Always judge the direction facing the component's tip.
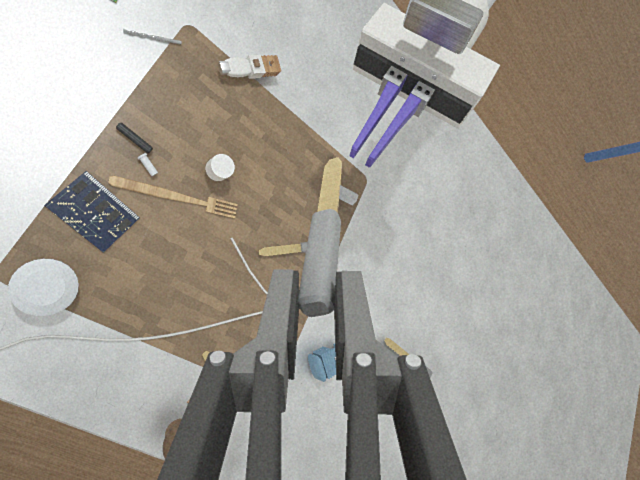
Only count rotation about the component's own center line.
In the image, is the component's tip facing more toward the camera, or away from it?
Away
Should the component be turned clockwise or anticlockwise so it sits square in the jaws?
Anticlockwise
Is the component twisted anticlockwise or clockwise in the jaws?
Clockwise
